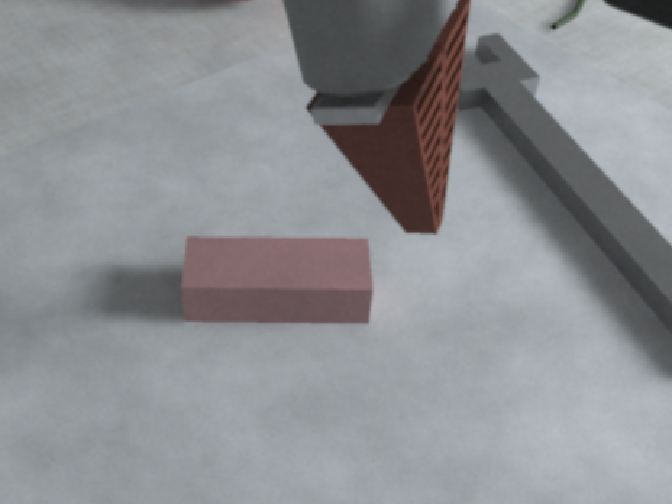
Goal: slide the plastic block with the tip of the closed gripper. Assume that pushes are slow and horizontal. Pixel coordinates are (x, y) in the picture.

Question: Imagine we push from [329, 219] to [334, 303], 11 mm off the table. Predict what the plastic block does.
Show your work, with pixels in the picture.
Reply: In the picture, it goes mostly down.
The center of mass is at [276, 279].
The push's line passes right of the center of mass.
Pushing down, right of the center of mass, turns it clockwise.
Answer: It slides, and turns clockwise by about 45° (seen from above).
